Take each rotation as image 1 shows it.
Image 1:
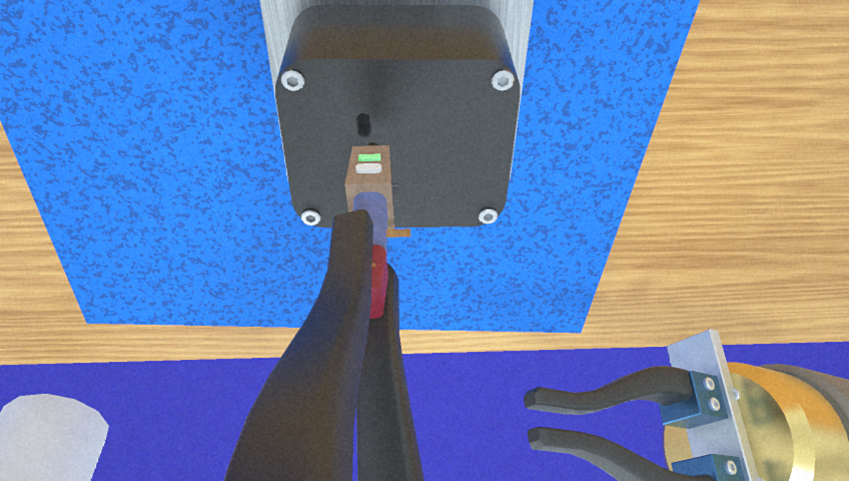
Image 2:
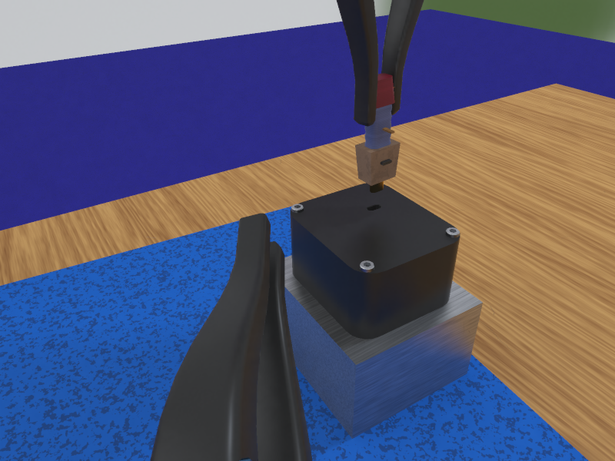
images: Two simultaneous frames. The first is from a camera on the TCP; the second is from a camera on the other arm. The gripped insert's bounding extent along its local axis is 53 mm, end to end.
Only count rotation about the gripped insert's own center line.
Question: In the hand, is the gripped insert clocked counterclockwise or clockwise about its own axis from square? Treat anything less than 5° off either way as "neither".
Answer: clockwise
